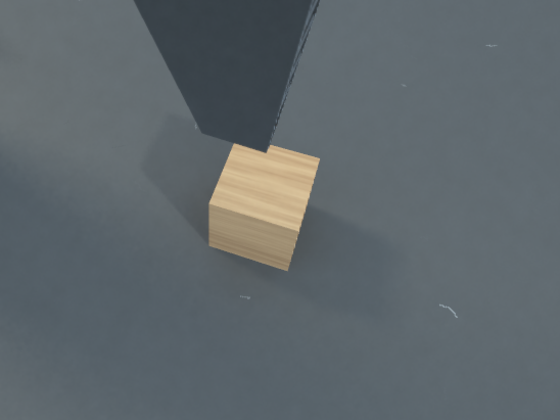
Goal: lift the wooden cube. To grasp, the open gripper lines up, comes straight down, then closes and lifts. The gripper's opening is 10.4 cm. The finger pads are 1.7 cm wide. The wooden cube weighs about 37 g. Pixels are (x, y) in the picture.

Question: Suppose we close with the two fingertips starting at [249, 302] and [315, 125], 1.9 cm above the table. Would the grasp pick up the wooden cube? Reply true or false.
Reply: true
